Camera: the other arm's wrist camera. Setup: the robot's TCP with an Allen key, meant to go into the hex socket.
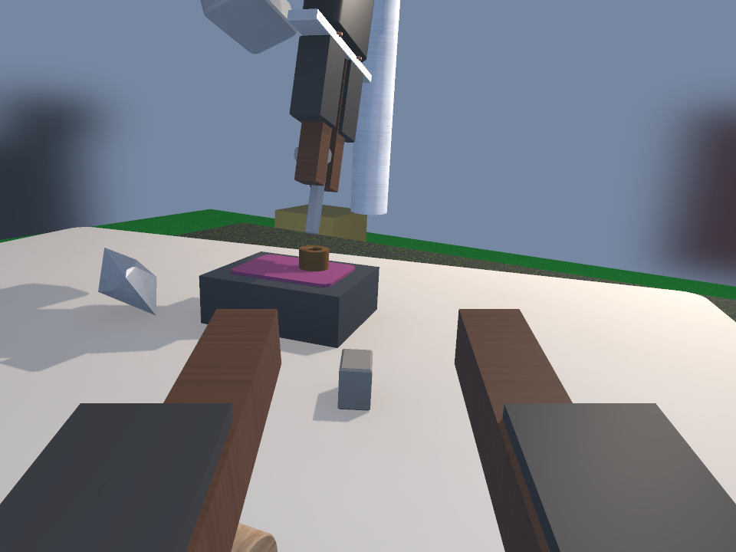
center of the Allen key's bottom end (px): [311, 233]
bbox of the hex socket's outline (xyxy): [307, 247, 321, 250]
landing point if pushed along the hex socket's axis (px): [311, 249]
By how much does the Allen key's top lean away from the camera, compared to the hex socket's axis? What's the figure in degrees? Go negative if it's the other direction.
14
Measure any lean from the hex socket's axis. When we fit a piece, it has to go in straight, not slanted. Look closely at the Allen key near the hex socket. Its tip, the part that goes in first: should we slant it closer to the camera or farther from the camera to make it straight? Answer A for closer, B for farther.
B
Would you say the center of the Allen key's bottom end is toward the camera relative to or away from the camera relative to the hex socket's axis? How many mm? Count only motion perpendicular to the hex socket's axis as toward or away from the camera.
Unclear from this view: somewhere between 6.0 mm toward and 6.0 mm away. I'd look again from closer, or from another side.
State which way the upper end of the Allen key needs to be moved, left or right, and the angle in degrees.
Left, 6 degrees
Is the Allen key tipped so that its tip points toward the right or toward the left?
Its tip points toward the left.
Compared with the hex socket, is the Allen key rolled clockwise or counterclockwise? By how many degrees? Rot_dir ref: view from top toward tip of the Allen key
Unclear from this view: somewhere between 15 degrees clockwise and 16 degrees counterclockwise. A closer look or another angle would help.
